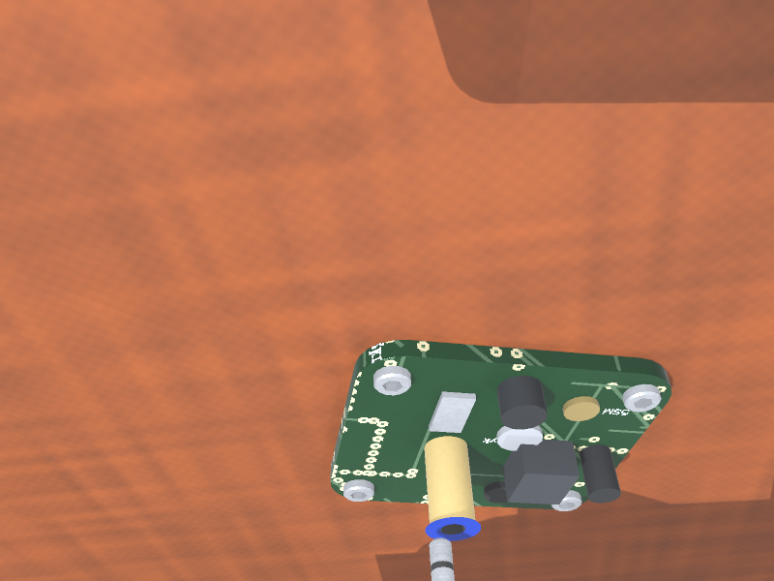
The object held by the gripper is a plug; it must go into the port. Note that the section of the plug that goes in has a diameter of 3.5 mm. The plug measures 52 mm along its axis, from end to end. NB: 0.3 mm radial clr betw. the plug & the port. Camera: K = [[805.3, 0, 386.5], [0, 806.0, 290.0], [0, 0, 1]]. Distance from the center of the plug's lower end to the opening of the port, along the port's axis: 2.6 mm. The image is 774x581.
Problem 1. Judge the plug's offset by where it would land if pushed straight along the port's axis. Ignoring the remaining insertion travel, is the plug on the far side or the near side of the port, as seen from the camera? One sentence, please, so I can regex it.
It is on the near side.

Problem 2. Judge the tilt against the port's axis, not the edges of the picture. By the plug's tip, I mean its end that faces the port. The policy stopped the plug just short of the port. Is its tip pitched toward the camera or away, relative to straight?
Its tip is pitched away from the camera.
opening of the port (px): [453, 529]
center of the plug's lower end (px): [440, 541]
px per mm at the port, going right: 6.2
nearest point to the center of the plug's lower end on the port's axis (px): [454, 544]
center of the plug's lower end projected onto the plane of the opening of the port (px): [438, 526]
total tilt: 6°
